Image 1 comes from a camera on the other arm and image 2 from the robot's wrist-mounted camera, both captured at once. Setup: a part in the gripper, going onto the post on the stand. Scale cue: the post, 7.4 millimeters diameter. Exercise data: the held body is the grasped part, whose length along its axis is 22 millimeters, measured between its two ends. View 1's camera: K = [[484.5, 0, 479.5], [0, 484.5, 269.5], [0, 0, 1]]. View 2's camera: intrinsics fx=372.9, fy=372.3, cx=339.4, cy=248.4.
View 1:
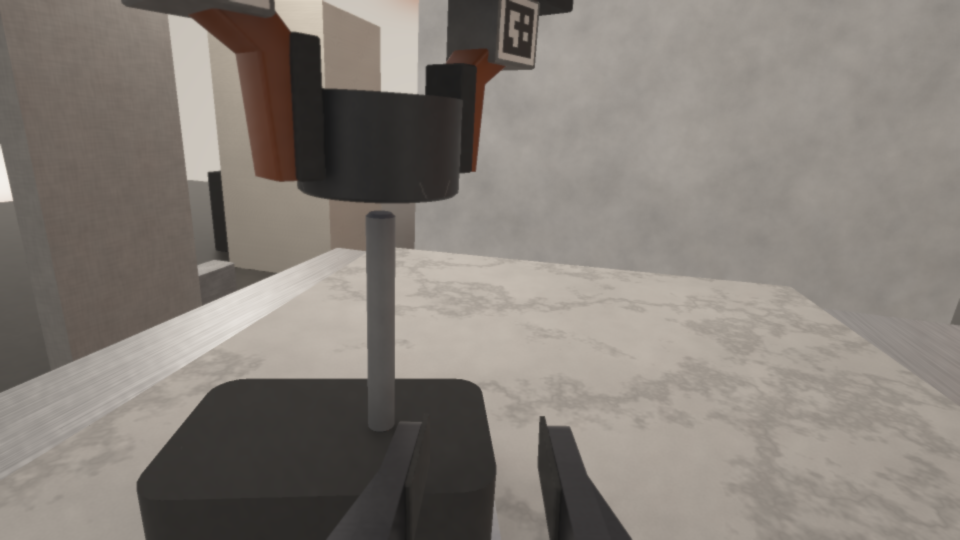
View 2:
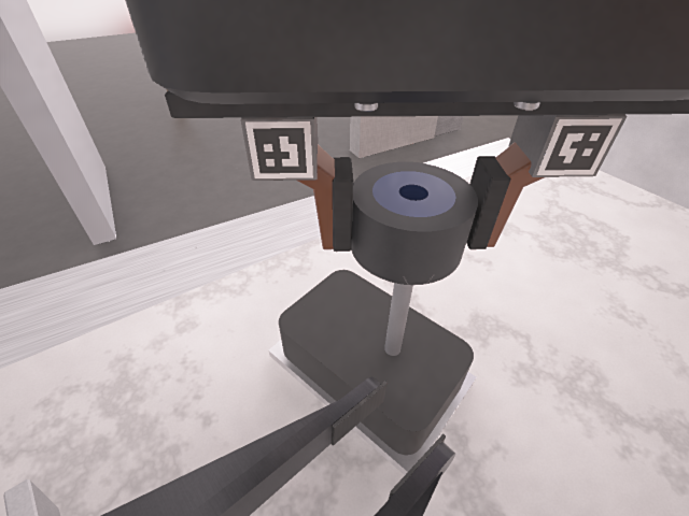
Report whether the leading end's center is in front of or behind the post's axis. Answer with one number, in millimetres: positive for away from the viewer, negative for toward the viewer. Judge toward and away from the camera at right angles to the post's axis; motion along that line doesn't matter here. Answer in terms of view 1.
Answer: -4.5

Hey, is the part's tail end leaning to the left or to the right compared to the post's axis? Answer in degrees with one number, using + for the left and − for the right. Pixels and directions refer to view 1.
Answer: 0

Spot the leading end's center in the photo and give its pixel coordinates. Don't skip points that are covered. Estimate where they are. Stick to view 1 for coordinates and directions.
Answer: (380, 191)

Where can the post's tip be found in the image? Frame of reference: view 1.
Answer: (380, 212)

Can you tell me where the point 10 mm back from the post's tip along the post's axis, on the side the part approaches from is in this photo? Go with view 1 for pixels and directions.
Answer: (380, 172)

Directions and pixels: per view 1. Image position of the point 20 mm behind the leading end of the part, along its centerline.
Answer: (380, 102)

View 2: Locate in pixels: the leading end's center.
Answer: (405, 246)

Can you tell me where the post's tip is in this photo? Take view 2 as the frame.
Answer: (409, 251)

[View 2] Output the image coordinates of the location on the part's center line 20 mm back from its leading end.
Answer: (412, 196)

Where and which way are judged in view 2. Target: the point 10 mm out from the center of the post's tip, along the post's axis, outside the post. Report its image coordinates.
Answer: (412, 230)

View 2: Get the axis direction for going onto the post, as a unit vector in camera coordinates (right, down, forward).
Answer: [0.00, 0.74, 0.67]

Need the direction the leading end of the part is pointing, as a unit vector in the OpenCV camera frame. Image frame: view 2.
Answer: [0.00, 0.74, 0.67]

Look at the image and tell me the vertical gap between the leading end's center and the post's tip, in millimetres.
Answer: 6.0 mm

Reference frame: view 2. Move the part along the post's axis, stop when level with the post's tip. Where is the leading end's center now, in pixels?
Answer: (403, 258)

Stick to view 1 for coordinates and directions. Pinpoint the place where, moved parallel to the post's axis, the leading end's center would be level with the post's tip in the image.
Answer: (380, 215)
